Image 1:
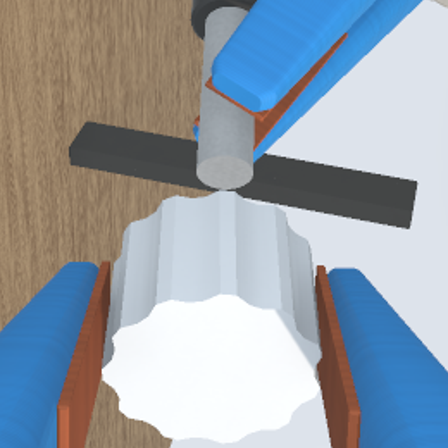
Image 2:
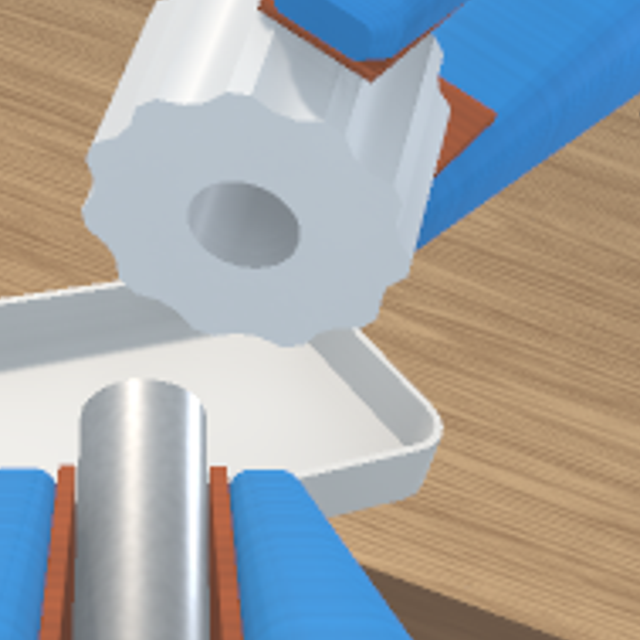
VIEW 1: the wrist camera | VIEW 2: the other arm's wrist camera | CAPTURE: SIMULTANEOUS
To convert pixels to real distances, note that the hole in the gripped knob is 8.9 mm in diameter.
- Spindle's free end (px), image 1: (224, 172)
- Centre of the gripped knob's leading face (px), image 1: (213, 266)
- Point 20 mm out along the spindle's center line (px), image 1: (220, 290)
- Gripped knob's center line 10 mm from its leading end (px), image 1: (213, 323)
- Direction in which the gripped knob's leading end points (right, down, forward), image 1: [-0.02, -0.56, 0.83]
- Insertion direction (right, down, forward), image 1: [0.02, -0.76, 0.65]
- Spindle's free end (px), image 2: (143, 420)
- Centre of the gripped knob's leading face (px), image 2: (243, 225)
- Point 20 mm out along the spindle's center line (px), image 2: (145, 210)
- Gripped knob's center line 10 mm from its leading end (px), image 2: (273, 140)
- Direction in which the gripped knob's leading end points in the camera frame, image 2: [-0.25, 0.65, -0.72]
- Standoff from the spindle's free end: 20.9 mm
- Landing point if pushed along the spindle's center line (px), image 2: (251, 443)
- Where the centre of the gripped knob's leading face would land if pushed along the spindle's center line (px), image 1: (219, 141)
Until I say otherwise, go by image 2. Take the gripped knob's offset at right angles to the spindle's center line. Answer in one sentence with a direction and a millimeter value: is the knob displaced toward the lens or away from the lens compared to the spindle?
It is displaced 2.6 mm away from the lens.
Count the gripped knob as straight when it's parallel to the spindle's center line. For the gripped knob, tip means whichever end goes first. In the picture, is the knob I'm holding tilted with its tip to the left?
Yes
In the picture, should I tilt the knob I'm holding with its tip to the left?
No
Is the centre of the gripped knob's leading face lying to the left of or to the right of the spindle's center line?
Right
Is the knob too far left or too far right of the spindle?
right
